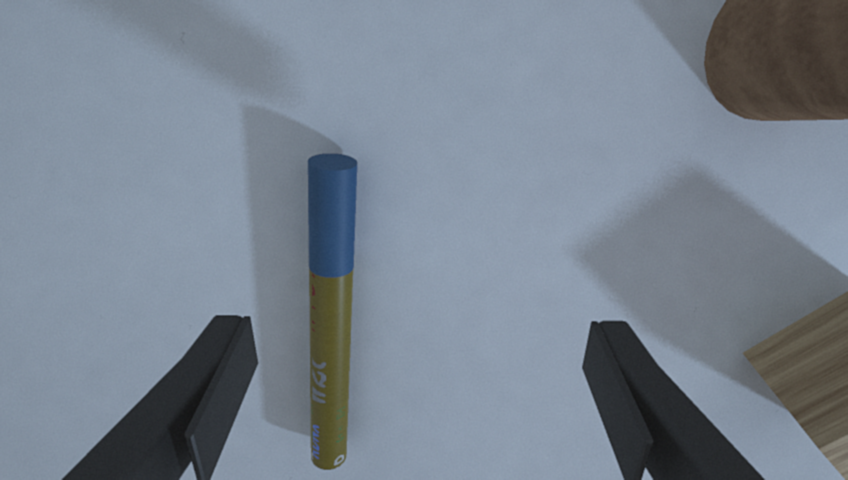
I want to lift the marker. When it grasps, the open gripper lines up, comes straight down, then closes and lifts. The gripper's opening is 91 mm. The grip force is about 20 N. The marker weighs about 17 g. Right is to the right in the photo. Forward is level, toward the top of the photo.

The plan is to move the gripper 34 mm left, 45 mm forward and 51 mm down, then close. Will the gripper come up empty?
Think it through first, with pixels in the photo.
Open fingertips: (171, 126) and (456, 131)
Their height above the table: 8 mm
Way in: clear.
Between the pads: nothing. They close 2 mm to the side of it.
Answer: Yes.

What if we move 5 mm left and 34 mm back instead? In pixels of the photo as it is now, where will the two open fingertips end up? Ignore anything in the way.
(256, 427) and (554, 431)

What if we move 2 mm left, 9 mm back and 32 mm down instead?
(279, 301) and (550, 305)

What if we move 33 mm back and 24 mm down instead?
(289, 371) and (553, 375)

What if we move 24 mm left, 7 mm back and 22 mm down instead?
(201, 313) and (488, 318)
